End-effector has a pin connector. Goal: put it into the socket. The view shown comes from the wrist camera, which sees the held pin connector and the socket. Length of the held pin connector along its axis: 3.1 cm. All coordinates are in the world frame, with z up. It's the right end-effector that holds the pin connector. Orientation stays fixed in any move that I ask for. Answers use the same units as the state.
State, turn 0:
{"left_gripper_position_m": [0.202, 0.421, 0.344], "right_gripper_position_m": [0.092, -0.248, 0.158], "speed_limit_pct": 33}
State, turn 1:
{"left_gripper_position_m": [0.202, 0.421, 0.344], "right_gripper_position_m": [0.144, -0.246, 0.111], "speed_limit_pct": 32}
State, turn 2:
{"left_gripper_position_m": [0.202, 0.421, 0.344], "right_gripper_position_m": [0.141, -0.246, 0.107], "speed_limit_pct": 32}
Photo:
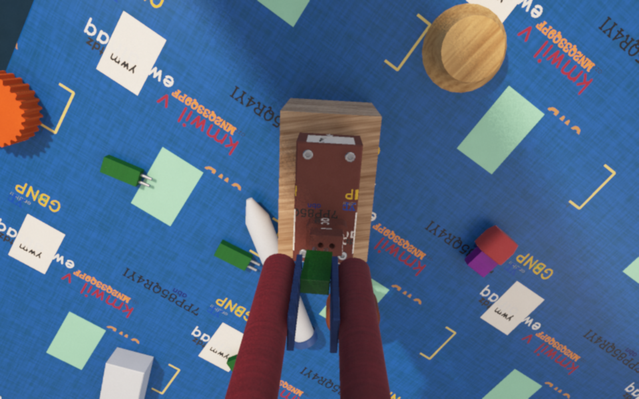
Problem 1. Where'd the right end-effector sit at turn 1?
[0.144, -0.246, 0.111]
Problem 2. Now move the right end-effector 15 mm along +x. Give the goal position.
[0.156, -0.246, 0.107]
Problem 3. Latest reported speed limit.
32%
